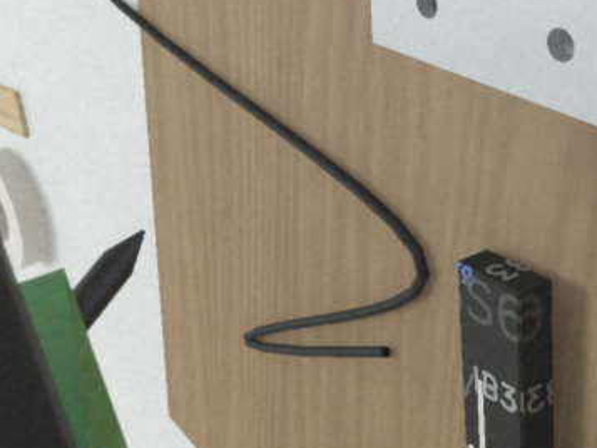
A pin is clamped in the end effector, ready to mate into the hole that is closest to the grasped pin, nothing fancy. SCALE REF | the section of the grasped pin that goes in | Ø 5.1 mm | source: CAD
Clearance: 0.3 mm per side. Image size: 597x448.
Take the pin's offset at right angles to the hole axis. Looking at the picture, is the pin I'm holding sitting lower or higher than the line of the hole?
lower
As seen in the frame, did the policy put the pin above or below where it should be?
Below
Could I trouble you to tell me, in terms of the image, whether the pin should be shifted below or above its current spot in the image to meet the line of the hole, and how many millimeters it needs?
Above, 5.0 mm
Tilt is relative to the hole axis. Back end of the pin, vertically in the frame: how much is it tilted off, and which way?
23°, down
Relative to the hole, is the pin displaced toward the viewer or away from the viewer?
Away from the viewer
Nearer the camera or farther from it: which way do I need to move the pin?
Nearer the camera.
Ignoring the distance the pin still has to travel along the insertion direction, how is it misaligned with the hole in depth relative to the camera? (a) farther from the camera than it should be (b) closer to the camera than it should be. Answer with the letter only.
a
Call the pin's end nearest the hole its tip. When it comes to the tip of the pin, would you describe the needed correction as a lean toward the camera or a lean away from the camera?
Toward
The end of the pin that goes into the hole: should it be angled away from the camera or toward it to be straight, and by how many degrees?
Toward the camera, 25°
